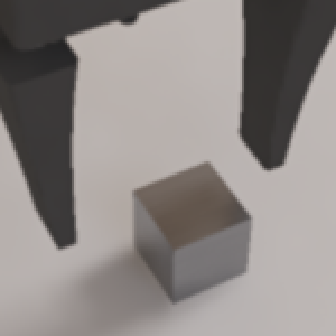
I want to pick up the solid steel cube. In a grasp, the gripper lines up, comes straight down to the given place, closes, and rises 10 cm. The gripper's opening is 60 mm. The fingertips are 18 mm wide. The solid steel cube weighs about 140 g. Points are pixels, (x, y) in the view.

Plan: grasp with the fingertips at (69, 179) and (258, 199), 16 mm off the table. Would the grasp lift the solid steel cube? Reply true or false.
false
